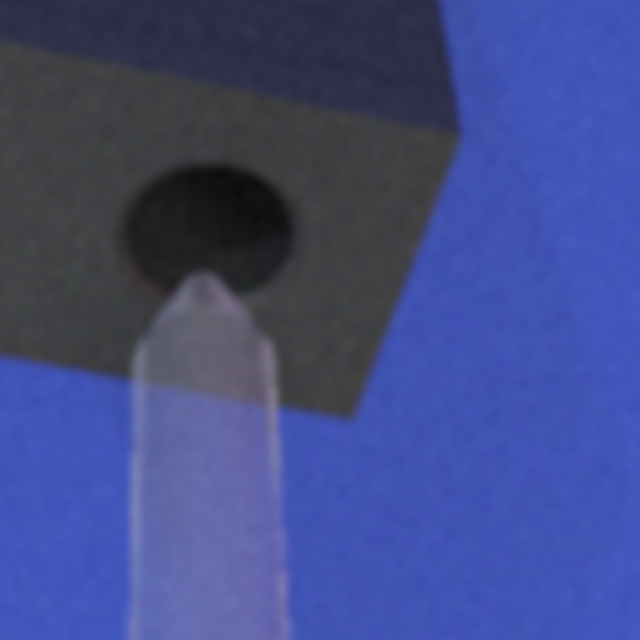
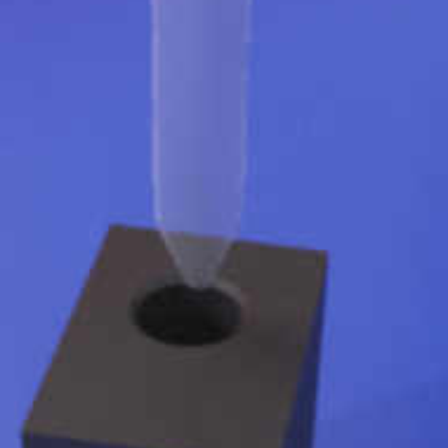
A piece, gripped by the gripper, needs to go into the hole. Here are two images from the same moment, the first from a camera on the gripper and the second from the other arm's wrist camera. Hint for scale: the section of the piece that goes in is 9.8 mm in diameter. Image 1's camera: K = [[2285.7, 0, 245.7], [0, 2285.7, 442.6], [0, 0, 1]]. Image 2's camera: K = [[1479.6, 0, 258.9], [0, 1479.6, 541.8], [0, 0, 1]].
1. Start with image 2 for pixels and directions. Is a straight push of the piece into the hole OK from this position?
Yes. It's lined up and straight, so push it straight in.
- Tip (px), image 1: [202, 286]
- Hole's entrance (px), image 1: [209, 242]
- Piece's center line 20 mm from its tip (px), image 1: [206, 467]
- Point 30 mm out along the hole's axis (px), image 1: [215, 515]
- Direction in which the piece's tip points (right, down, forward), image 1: [-0.03, -0.67, 0.74]
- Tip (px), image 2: [197, 282]
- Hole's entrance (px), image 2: [189, 309]
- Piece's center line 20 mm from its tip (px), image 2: [199, 130]
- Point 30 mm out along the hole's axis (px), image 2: [190, 79]
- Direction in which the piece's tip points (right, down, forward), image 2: [-0.04, 0.70, 0.71]
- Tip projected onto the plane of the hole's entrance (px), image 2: [197, 311]
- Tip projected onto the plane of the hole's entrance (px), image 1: [202, 252]
